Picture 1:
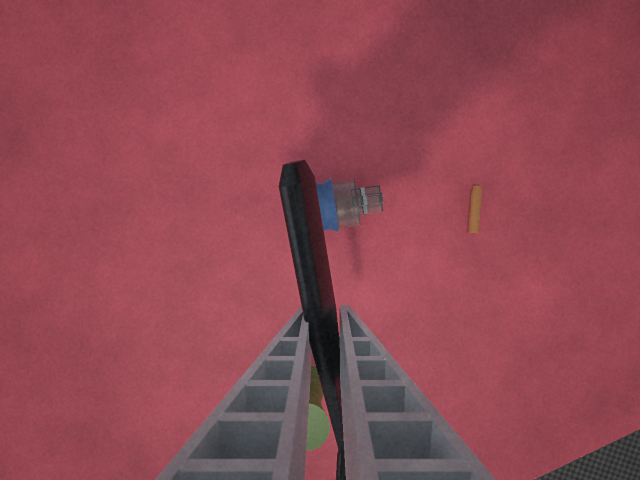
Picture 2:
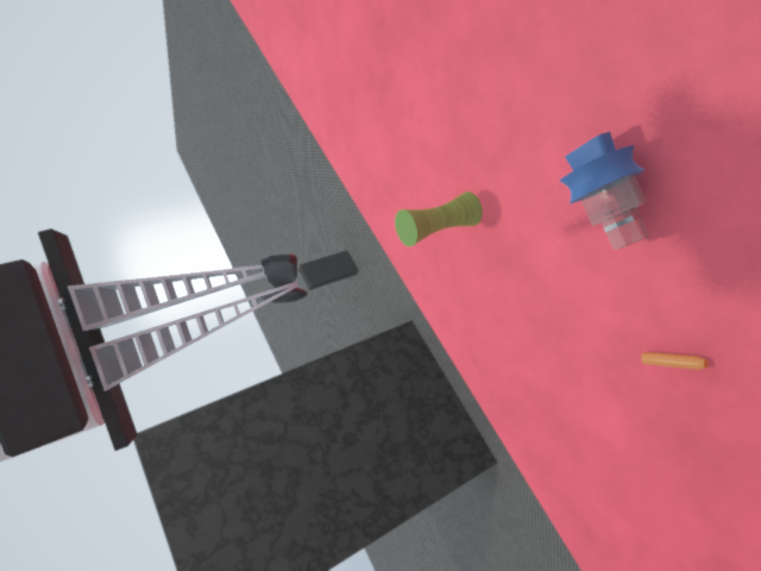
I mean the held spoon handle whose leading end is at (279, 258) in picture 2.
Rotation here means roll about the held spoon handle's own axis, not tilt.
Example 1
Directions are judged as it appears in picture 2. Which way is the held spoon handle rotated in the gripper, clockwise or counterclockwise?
Clockwise
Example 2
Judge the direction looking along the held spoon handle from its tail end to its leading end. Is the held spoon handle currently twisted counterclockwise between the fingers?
Yes
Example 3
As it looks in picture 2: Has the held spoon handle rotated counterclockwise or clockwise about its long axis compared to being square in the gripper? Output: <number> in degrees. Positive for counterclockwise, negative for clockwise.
-13.6
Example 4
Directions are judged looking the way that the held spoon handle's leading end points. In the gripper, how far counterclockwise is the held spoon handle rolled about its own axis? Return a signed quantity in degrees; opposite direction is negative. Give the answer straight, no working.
13.6
